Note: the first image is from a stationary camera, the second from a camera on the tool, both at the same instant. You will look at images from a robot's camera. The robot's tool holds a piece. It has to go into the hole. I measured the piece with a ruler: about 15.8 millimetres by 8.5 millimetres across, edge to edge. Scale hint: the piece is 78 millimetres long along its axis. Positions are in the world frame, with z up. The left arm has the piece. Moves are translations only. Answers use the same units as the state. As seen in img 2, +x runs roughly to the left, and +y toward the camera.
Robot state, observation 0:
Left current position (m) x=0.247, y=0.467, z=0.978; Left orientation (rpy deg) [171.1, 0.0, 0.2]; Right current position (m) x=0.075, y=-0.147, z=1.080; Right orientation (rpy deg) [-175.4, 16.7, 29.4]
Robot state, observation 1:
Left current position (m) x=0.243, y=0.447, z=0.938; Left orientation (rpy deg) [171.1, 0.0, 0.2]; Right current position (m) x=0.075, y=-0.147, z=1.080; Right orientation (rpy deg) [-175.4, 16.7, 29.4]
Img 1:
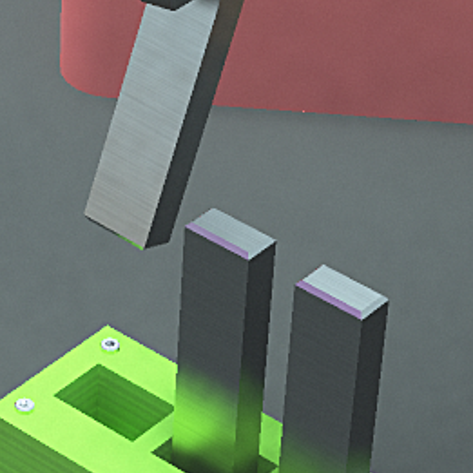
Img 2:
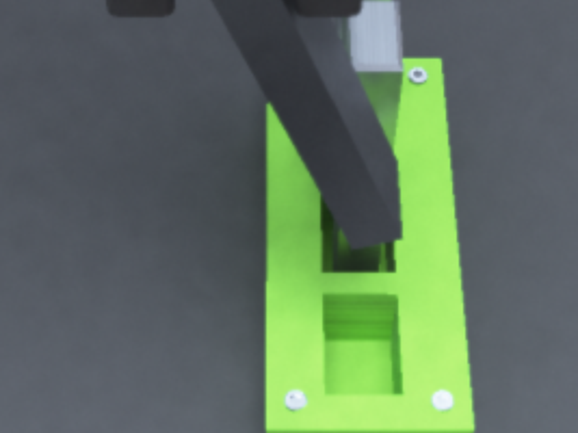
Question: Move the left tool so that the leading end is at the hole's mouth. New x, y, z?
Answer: x=0.243, y=0.448, z=0.893
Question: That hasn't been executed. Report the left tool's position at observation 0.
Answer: x=0.247, y=0.467, z=0.978
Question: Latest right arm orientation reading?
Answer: [-175.4, 16.7, 29.4]
